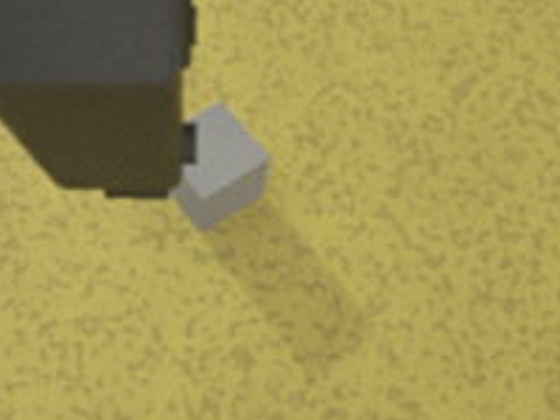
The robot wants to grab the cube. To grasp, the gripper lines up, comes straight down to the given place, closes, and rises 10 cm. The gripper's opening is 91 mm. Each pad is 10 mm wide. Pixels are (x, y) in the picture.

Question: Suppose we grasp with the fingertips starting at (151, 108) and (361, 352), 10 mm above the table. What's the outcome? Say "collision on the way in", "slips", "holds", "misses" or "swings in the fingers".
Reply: holds
